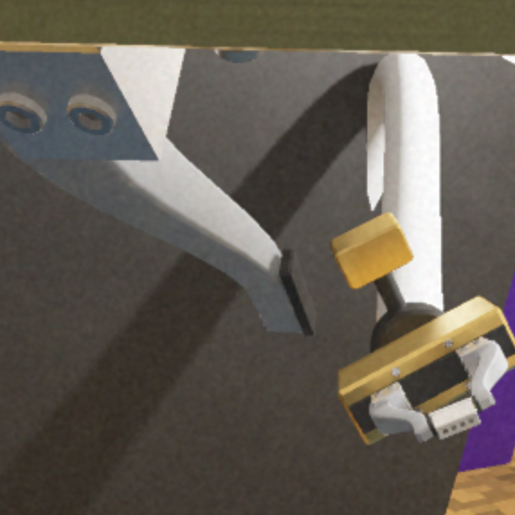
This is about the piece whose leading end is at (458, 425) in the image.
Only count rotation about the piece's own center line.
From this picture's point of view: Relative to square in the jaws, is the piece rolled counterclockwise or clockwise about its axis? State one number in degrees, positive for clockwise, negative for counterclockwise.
6
